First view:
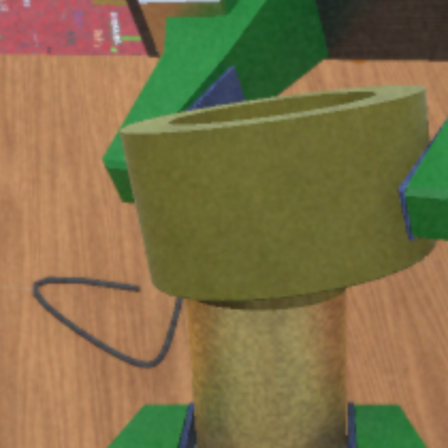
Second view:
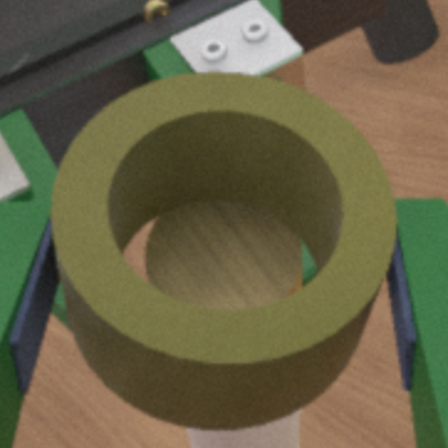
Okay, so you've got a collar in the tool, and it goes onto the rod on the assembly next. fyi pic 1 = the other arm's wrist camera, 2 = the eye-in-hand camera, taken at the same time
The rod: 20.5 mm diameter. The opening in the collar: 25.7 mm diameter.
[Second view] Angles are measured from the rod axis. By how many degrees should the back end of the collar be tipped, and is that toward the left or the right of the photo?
6°, toward the left.
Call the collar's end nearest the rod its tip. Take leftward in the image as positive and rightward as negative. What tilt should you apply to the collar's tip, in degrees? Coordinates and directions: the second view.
-6°
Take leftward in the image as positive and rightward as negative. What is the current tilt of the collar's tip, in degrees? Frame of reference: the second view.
6°
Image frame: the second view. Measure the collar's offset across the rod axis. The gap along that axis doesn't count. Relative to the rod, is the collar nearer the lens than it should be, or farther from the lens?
Nearer
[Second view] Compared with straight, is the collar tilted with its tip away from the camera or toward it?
It's tilted with its tip toward the camera.
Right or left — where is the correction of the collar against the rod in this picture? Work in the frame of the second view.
Right
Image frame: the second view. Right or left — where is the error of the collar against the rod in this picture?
Left
